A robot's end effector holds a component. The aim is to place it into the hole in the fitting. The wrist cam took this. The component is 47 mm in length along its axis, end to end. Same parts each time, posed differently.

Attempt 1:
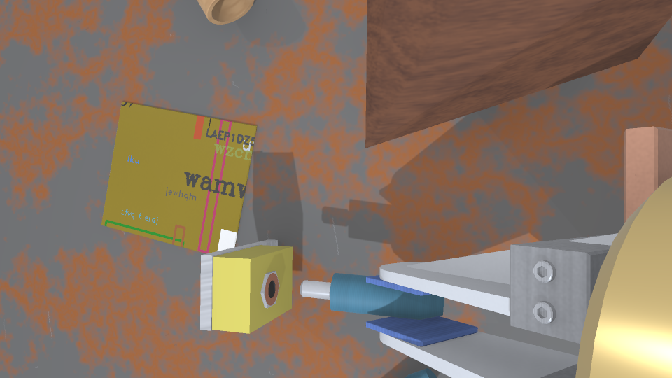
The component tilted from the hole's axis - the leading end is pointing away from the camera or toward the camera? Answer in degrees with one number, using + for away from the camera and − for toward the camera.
-6
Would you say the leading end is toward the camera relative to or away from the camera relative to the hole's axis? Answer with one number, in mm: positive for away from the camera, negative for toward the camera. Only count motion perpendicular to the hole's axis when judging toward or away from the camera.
3.7
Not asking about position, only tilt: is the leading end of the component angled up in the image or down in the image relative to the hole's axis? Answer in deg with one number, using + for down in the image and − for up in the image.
-1
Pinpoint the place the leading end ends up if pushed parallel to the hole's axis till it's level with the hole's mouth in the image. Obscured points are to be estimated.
[276, 286]

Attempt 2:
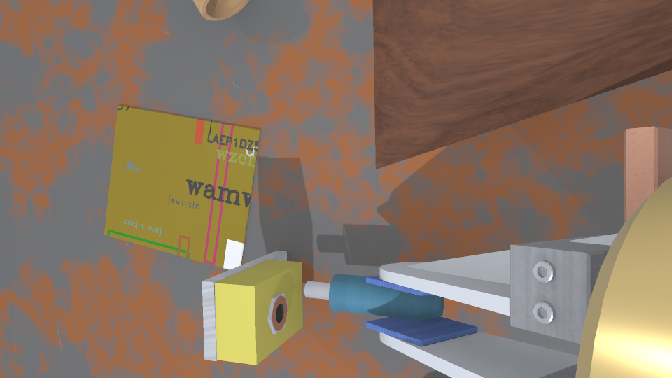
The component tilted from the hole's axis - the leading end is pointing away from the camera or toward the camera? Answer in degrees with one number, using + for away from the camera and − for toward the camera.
1
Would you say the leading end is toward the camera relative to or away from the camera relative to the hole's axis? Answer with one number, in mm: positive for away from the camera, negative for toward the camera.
16.5
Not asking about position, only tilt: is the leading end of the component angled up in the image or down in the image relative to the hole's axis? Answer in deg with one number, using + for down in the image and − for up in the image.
-1
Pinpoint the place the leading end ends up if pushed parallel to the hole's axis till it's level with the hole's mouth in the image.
[302, 288]

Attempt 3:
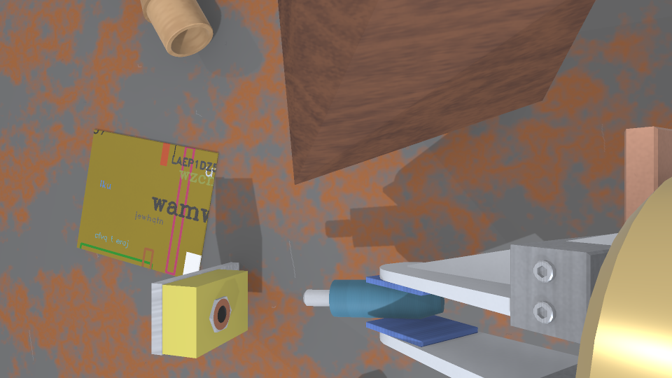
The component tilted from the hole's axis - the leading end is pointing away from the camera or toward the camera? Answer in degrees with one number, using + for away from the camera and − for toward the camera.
2
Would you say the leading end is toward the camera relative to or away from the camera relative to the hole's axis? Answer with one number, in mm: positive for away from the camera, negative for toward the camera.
4.9
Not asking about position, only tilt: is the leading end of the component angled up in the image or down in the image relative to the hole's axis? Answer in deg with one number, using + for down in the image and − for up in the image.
3
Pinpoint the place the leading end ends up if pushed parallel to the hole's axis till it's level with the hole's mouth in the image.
[232, 292]

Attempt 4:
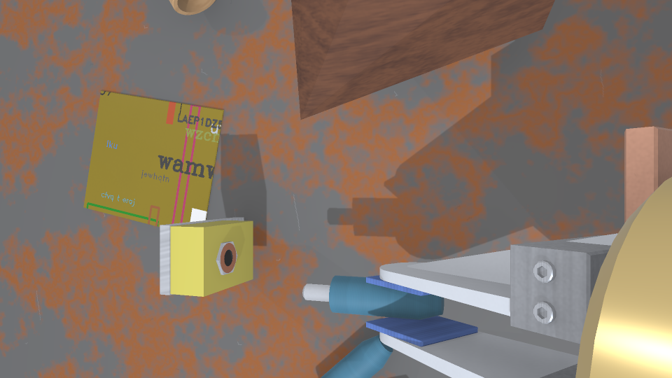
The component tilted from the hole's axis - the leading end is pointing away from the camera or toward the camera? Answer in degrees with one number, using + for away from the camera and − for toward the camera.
0
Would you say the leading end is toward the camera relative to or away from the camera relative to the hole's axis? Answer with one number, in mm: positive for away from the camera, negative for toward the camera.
4.2
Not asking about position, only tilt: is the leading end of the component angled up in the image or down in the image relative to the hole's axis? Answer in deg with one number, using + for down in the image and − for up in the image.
0
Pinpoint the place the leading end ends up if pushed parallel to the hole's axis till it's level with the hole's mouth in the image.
[231, 286]

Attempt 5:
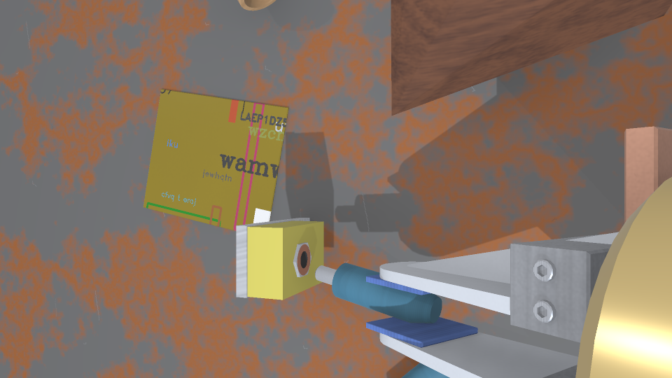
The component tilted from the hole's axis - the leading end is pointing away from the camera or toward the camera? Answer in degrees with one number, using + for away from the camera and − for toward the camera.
14
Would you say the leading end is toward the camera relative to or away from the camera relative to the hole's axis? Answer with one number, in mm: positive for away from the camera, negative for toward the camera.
9.3
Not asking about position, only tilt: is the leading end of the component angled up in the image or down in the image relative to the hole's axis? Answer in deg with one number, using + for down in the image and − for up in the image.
-11
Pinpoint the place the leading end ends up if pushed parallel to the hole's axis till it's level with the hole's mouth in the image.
[313, 272]
